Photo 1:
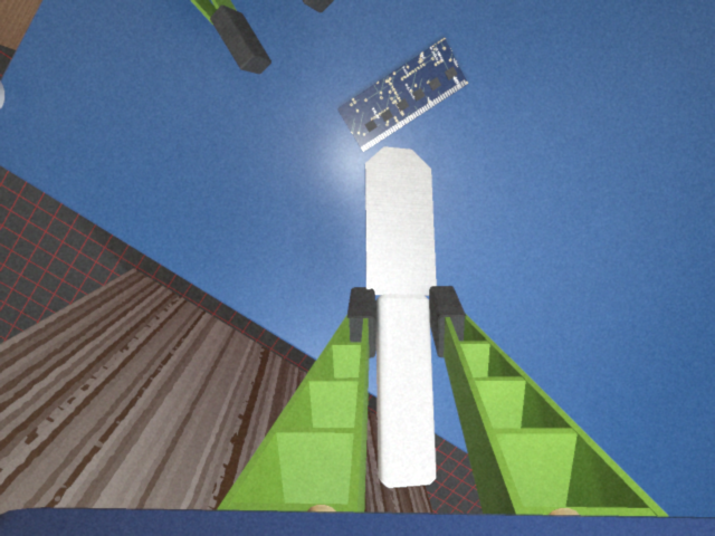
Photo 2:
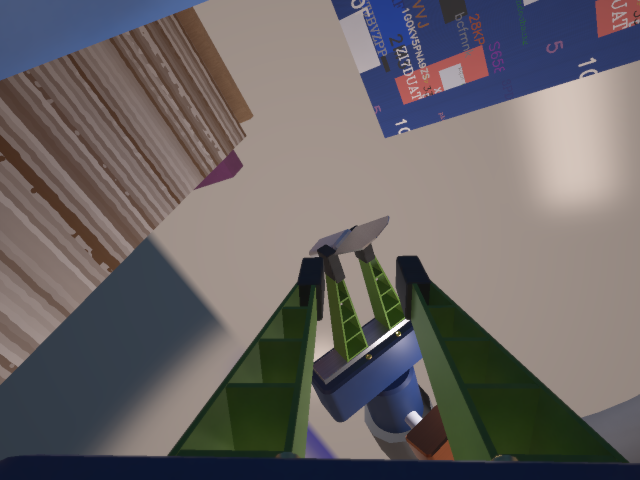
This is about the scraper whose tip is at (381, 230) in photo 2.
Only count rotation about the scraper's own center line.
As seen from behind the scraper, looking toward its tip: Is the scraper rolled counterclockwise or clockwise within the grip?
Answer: Clockwise
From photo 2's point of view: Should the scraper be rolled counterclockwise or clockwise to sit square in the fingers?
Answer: Clockwise
